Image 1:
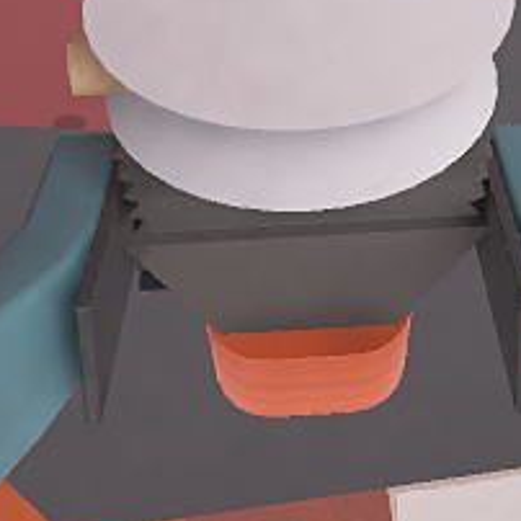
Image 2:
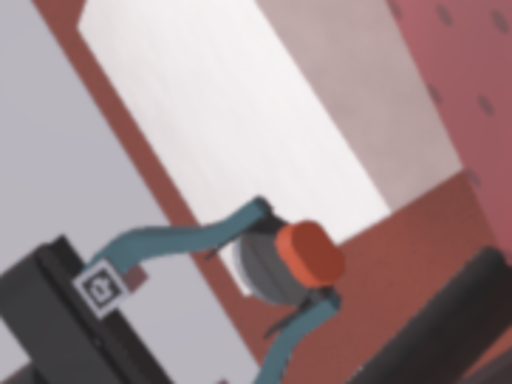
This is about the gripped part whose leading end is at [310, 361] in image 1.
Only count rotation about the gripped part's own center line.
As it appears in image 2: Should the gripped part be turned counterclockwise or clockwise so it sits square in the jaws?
counterclockwise
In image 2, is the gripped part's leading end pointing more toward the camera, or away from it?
toward
